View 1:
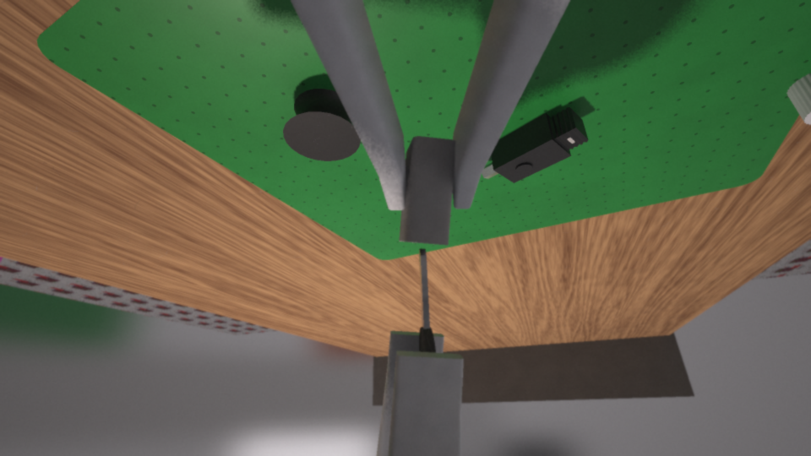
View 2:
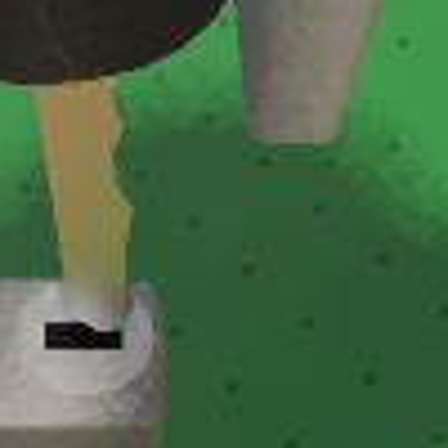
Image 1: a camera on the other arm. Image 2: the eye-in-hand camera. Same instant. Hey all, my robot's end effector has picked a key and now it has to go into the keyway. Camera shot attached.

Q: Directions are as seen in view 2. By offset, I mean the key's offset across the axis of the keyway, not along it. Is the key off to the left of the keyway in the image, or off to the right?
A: It's off to the right.
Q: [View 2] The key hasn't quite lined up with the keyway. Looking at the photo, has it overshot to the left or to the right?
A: It has overshot to the right.
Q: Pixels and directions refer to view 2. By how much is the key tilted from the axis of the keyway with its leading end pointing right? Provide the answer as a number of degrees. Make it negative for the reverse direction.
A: 8
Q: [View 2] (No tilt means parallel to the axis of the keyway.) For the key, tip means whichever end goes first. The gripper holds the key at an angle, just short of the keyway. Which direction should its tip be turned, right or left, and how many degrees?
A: Left, 8 degrees
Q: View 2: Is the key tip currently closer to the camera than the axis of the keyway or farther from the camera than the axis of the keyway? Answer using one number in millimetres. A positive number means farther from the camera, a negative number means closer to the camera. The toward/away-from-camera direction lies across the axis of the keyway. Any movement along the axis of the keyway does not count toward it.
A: 0
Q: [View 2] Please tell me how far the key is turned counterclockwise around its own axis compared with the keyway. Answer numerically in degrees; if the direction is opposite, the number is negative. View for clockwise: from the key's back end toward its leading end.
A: 2
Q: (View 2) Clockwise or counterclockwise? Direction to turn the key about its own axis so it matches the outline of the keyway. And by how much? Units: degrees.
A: clockwise, 2°
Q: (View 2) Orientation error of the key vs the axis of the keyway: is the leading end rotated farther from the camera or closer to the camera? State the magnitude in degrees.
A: closer, 5°
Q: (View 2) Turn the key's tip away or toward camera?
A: away
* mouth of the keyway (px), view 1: (422, 243)
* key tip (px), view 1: (422, 248)
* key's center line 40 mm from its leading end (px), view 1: (426, 348)
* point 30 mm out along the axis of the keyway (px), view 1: (417, 316)
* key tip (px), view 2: (109, 319)
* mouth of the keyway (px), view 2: (84, 336)
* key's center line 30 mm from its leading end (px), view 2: (76, 81)
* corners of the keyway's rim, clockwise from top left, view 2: (45, 322), (122, 322), (124, 349), (45, 350)
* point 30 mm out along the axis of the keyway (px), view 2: (99, 130)
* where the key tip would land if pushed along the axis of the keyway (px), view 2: (107, 333)
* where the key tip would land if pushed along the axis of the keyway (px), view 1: (422, 243)
